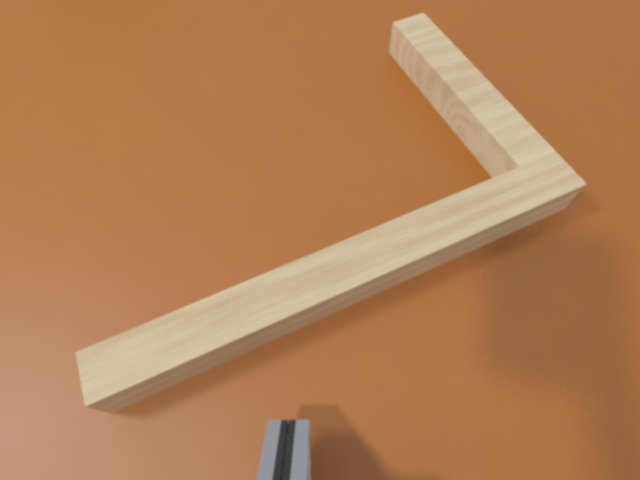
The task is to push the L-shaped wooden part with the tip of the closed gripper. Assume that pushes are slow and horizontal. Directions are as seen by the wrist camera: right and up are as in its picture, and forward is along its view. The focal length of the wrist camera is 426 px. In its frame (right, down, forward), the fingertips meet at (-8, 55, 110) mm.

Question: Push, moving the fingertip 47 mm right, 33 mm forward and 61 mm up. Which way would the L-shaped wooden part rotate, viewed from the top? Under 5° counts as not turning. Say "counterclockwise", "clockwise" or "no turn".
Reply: no turn

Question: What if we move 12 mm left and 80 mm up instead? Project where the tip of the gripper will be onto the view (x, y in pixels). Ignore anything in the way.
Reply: (243, 142)

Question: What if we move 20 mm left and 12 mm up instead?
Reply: (214, 404)
